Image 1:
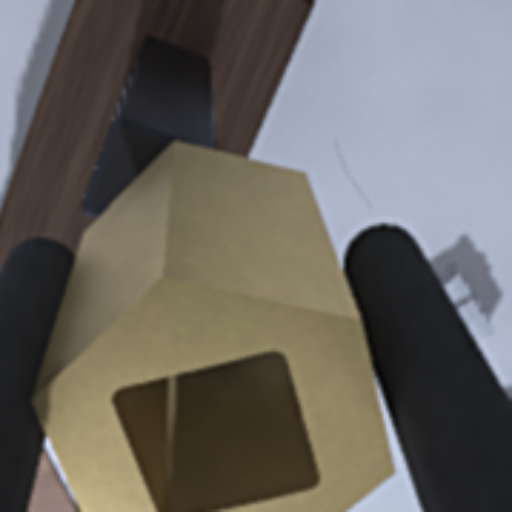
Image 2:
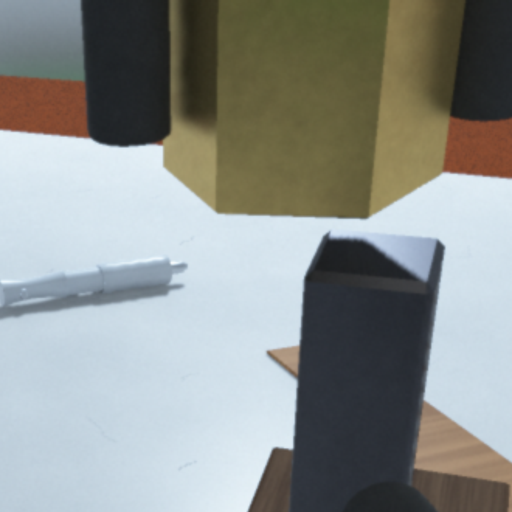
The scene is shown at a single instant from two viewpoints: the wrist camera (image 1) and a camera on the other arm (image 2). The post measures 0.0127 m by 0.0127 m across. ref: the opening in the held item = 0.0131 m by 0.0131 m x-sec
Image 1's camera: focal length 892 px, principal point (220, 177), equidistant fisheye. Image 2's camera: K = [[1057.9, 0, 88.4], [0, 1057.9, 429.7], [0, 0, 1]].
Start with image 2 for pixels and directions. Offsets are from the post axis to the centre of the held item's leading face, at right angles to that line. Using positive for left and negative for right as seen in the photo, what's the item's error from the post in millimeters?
+8.5 mm
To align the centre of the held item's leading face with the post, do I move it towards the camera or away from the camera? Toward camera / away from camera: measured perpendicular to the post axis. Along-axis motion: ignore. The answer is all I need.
Towards
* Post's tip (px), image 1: (148, 186)
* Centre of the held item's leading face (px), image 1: (211, 260)
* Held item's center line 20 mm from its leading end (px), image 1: (215, 349)
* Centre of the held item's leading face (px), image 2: (298, 173)
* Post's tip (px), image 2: (376, 253)
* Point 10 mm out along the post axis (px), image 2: (386, 158)
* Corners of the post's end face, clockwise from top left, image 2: (332, 229), (437, 238), (426, 281), (313, 270)
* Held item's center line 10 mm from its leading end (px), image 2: (304, 74)
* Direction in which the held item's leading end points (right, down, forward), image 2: [0.05, 0.84, 0.54]
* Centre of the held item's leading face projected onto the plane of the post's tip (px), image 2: (295, 234)
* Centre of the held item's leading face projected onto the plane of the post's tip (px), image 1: (210, 237)
